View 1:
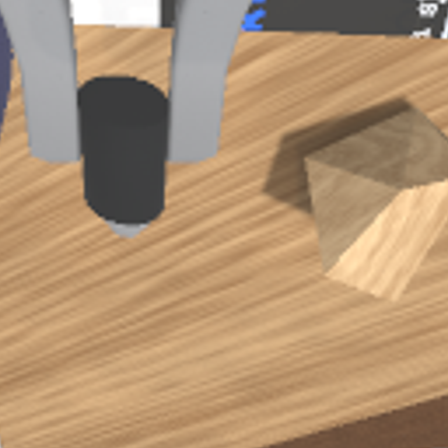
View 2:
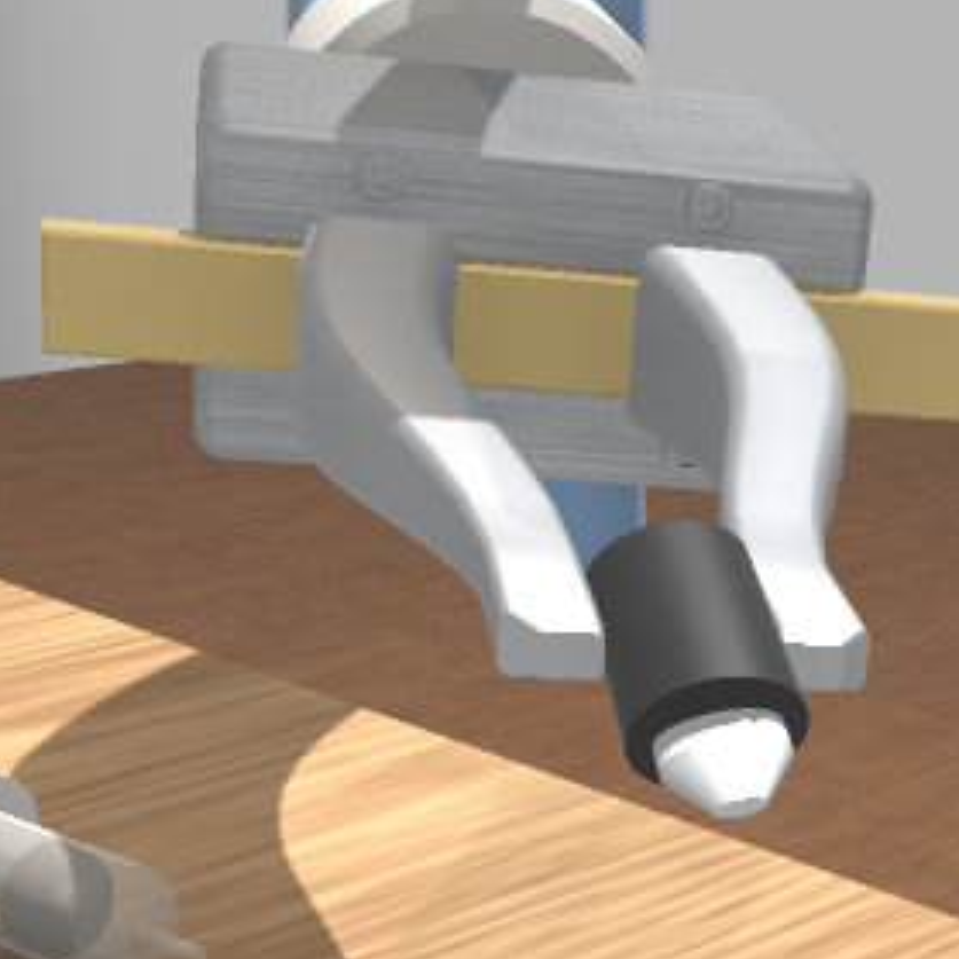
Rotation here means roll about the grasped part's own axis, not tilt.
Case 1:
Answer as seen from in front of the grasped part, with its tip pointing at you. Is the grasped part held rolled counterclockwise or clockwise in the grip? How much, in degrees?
Counterclockwise, 16°
